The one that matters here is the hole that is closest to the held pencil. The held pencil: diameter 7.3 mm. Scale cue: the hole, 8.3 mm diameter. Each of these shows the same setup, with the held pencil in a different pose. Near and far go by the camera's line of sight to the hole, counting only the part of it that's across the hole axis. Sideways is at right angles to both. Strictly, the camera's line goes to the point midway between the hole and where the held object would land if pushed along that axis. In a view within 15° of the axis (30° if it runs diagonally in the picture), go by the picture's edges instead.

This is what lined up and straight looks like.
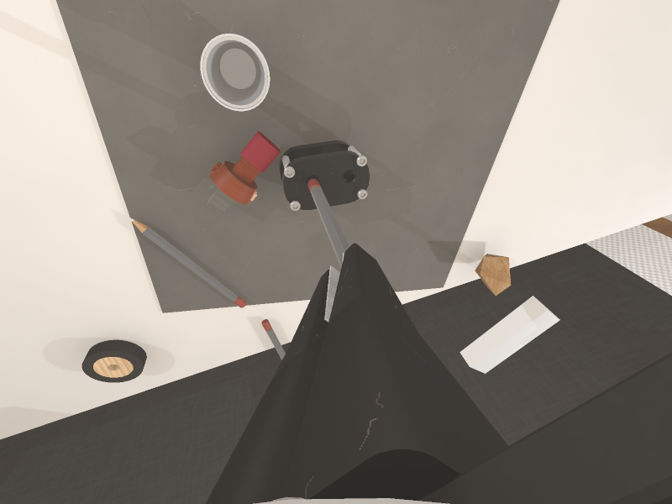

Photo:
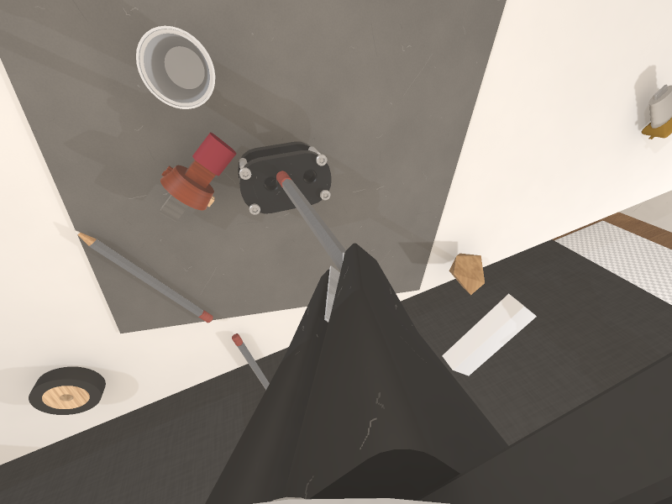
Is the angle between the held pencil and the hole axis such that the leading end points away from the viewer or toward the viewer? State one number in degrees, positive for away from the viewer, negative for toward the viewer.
-9
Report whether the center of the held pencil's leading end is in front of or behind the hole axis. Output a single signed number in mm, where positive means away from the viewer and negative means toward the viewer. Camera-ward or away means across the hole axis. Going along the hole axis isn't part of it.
-3
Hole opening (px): x=271, y=184
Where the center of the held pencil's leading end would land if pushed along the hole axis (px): x=280, y=174
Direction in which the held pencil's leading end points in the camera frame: [-0.43, -0.61, 0.67]

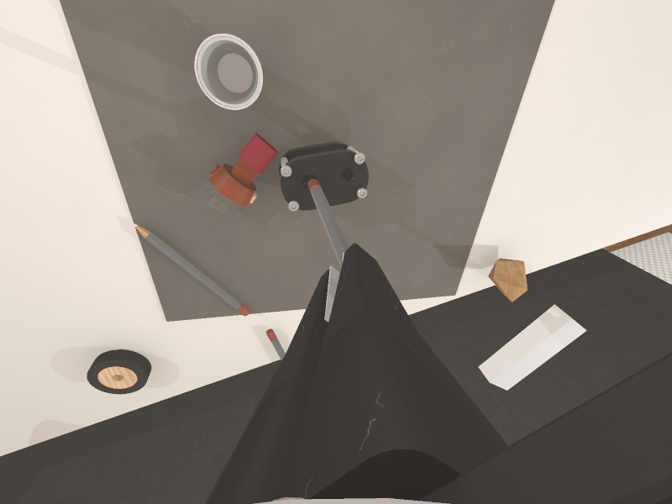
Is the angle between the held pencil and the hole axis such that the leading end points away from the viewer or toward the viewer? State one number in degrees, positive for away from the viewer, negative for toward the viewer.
-5
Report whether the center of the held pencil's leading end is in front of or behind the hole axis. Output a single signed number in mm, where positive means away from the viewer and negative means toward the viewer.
2
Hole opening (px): x=310, y=181
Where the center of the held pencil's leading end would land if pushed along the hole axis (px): x=312, y=183
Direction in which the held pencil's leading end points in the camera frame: [-0.23, -0.58, 0.78]

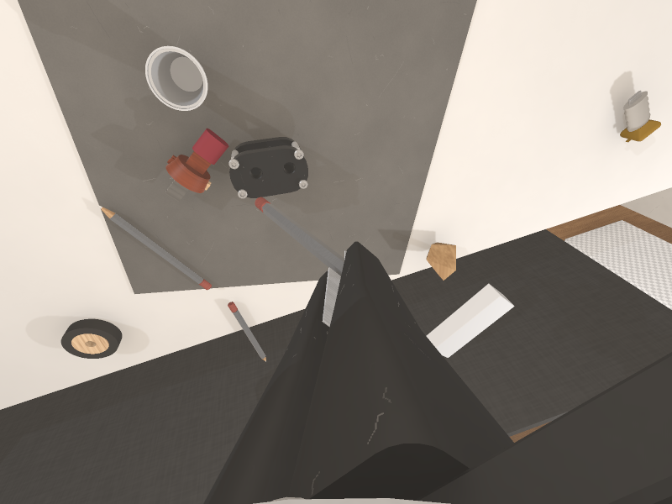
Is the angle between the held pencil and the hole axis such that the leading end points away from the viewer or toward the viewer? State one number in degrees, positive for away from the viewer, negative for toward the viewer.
6
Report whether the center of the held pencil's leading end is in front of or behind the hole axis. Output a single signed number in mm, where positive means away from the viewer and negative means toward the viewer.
1
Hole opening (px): x=256, y=173
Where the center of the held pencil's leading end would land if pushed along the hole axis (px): x=258, y=174
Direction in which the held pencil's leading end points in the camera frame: [-0.57, -0.44, 0.69]

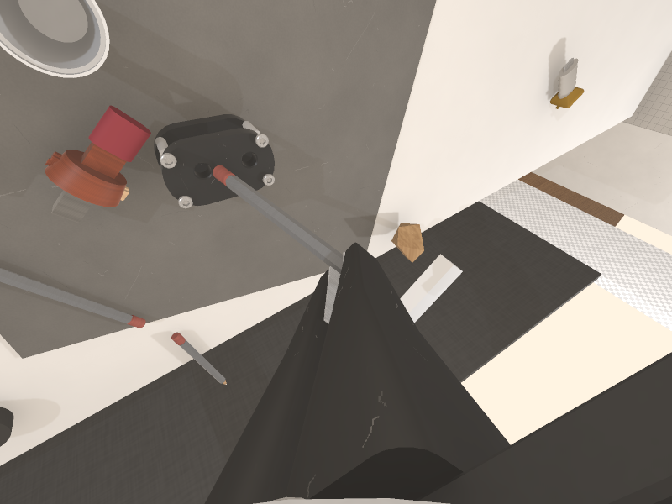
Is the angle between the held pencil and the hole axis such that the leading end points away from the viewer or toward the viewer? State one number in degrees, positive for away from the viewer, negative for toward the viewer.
-11
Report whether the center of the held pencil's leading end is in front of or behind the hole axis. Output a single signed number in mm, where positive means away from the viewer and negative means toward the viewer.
2
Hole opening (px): x=203, y=171
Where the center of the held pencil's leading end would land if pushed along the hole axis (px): x=216, y=169
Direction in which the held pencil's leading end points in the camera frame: [-0.74, -0.56, 0.39]

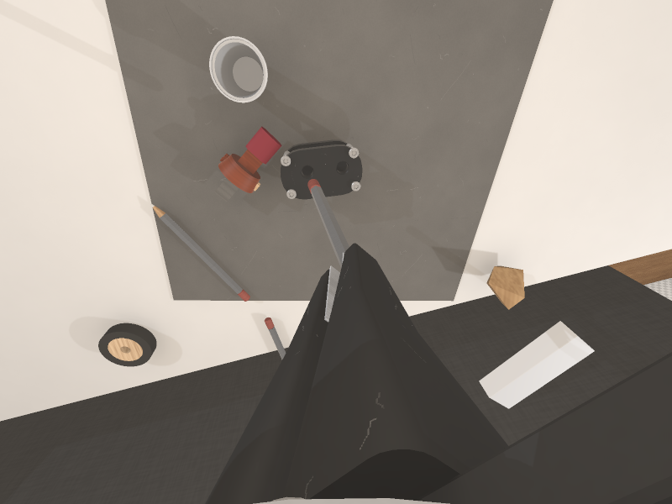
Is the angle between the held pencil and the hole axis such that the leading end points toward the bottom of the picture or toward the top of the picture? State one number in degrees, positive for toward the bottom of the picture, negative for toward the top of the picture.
-7
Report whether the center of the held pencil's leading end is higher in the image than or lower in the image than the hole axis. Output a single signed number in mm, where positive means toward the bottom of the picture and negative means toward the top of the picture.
3
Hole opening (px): x=307, y=172
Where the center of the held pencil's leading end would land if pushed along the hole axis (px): x=312, y=175
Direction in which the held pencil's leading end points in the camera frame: [-0.23, -0.58, 0.78]

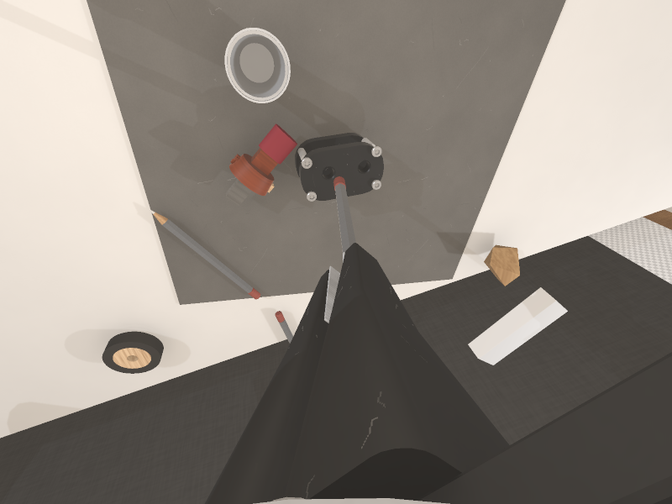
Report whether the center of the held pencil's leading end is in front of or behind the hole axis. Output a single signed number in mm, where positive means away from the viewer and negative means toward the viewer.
4
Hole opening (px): x=328, y=173
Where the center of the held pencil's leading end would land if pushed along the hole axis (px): x=335, y=175
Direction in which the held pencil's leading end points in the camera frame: [-0.05, -0.60, 0.80]

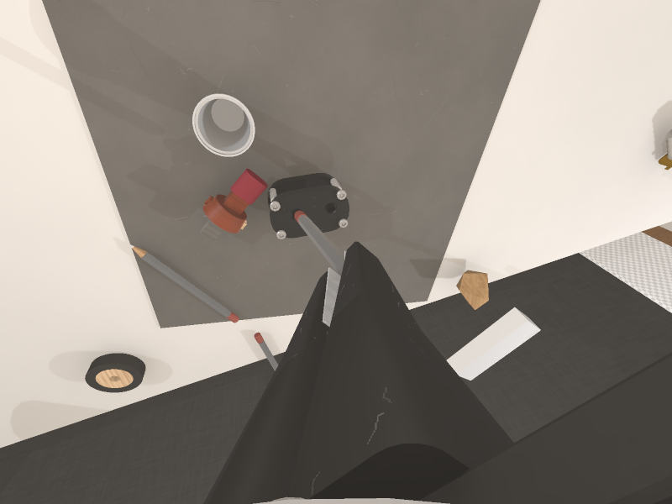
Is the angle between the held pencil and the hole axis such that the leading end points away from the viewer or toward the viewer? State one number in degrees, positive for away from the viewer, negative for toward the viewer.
11
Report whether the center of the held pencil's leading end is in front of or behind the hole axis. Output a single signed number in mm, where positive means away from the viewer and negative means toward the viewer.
-5
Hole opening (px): x=296, y=214
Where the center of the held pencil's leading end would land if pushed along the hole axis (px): x=297, y=207
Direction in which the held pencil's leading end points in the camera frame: [-0.33, -0.38, 0.86]
